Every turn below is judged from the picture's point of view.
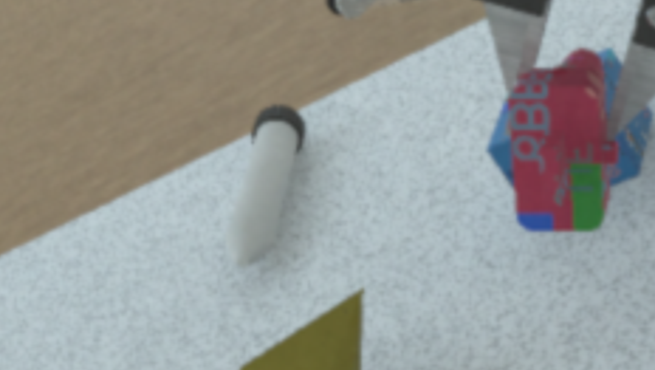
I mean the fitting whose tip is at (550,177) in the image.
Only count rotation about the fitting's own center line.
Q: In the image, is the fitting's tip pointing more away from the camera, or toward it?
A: toward
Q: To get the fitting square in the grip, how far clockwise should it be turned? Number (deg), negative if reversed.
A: 17
